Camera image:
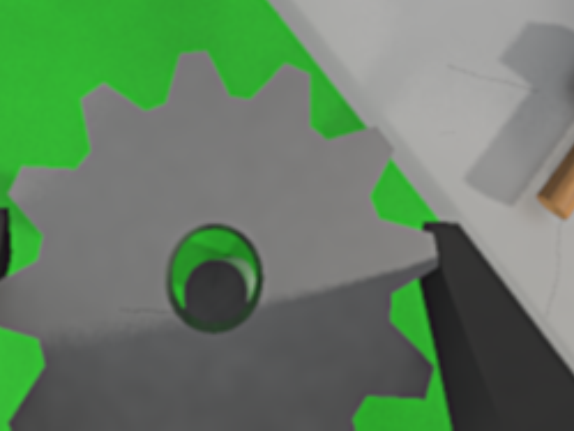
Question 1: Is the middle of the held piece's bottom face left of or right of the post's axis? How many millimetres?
0 mm

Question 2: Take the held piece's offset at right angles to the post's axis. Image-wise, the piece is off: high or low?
High

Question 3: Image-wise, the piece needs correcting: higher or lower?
Lower

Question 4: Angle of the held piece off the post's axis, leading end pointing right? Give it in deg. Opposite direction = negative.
-3
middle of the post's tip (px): (215, 294)
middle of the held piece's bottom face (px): (214, 274)
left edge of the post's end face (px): (182, 294)
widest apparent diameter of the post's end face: 73 px
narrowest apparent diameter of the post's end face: 65 px
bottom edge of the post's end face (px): (215, 331)
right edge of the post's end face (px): (248, 294)
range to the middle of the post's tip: 11.4 cm

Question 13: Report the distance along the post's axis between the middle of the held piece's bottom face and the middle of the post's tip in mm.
Unclear when looking along the axis: about 0 to 9 mm. A look from the side would help.
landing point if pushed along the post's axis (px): (214, 274)
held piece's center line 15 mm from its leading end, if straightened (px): (206, 278)
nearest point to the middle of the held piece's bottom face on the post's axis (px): (214, 295)
